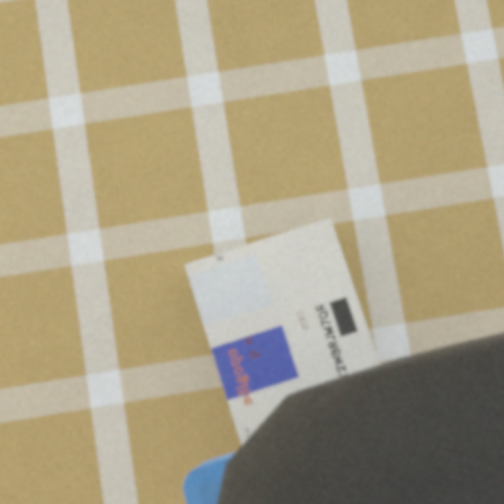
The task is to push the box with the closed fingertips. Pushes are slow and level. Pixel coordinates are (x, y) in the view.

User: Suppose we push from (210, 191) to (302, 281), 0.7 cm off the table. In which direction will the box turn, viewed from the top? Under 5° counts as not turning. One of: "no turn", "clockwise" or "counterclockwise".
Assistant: clockwise
